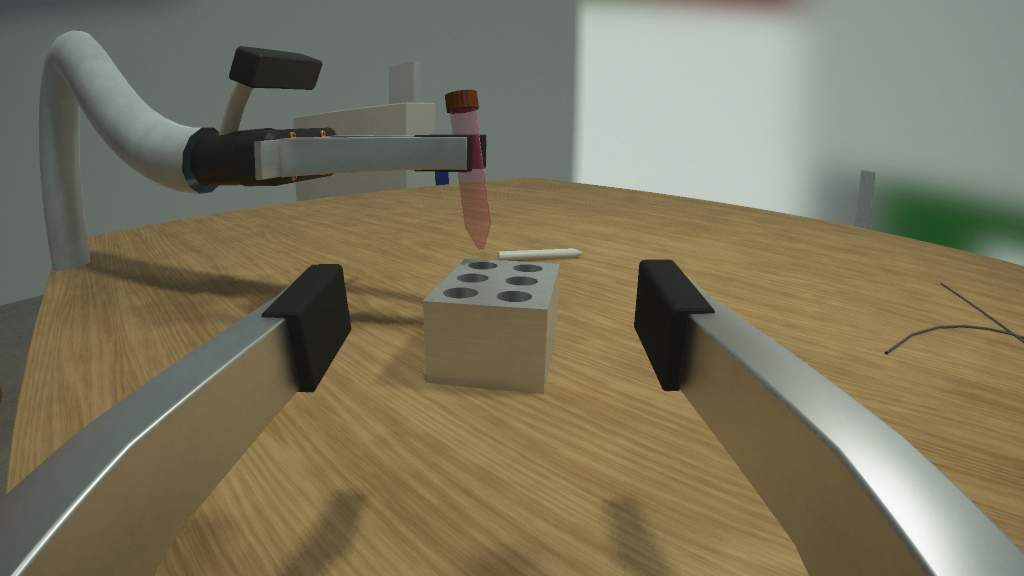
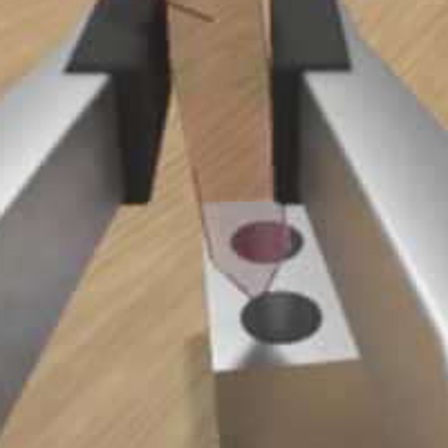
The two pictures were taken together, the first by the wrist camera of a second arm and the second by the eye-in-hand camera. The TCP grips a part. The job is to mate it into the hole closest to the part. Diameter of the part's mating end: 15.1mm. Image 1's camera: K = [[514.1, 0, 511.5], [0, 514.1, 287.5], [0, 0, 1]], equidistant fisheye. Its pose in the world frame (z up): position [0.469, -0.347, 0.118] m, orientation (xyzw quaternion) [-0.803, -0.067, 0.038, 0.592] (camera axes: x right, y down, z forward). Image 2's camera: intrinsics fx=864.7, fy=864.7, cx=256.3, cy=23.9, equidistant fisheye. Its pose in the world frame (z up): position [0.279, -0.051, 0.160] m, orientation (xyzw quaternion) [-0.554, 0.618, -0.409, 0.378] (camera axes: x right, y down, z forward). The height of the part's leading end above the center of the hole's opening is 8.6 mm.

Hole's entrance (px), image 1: (482, 265)
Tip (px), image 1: (481, 248)
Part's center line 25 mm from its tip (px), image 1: (475, 206)
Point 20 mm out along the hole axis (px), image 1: (482, 231)
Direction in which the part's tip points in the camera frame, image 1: [0.13, 0.98, 0.17]
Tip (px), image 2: (256, 293)
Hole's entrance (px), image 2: (281, 316)
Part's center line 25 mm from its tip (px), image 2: (241, 202)
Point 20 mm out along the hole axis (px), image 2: (281, 238)
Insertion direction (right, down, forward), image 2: [0.01, 0.93, 0.38]
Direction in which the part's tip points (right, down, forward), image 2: [0.10, 0.84, 0.53]
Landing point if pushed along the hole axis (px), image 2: (256, 325)
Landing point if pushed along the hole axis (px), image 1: (481, 263)
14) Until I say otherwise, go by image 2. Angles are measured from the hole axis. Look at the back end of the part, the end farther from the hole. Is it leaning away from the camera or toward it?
Toward it
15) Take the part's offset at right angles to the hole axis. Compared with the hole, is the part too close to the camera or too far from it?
Too close
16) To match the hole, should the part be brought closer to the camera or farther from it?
Farther
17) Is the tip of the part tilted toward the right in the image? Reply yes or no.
yes
